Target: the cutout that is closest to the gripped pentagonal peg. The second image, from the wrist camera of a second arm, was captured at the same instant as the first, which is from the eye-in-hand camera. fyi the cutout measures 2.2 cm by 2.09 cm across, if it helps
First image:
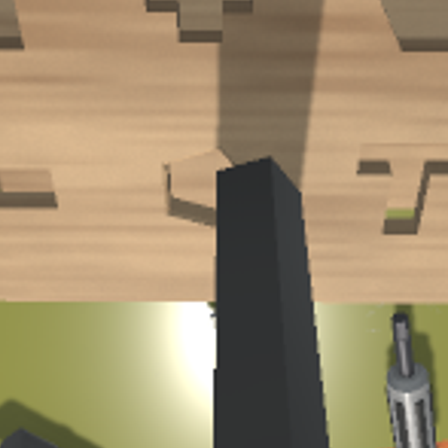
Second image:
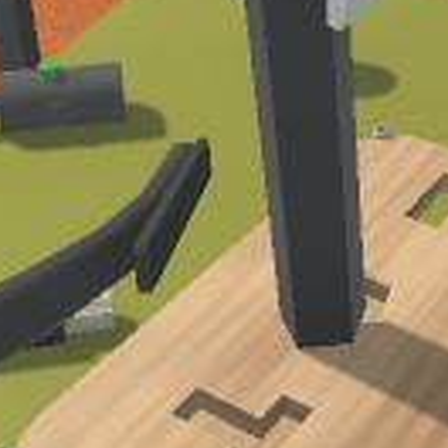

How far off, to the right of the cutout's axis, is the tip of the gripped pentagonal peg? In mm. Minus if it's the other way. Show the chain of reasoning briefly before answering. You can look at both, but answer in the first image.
Tip at (254, 193), cutout at (205, 190)
Gap along the axis ≈ 0.9 mm
Pushed straight in, it lands at (254, 190)
Its miss has a component of 49.1 px to the right
Scale that way ≈ 4.03 px/mm
Offset = 49.1 / 4.03 = 12.2 mm
Final answer: 12.2
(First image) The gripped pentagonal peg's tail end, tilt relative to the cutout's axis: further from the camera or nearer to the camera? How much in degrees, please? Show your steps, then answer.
If it were straight, the gripped pentagonal peg would be seen about 34° from end-on
It's seen about 38° from end-on
Its tail end leans 38 - 34 = 4° further from the camera, so its tip points nearer to the camera
Final answer: further, 4°
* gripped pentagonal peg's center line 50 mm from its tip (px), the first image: (261, 348)
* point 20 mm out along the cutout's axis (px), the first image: (202, 239)
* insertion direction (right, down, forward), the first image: [0.00, -0.70, 0.72]
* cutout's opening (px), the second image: (350, 296)
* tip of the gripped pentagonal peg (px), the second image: (323, 320)
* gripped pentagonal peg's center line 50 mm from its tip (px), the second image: (309, 153)
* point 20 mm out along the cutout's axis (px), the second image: (351, 235)
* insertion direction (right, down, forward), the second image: [-0.04, 0.84, 0.54]
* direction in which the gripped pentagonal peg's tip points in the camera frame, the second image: [0.02, 0.85, 0.53]
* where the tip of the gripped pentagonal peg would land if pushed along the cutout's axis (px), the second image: (323, 323)
